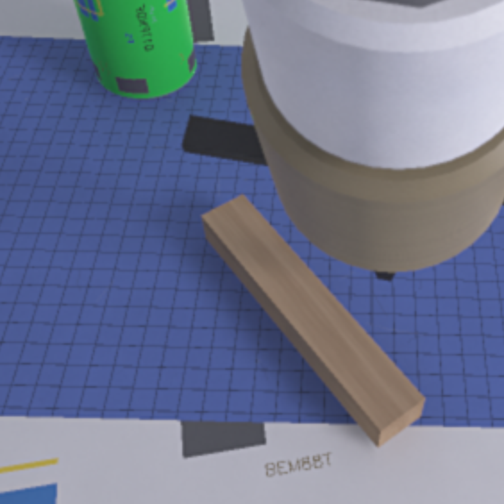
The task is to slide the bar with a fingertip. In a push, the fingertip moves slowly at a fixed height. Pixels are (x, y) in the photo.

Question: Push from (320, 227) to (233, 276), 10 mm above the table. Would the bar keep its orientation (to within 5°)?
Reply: No.
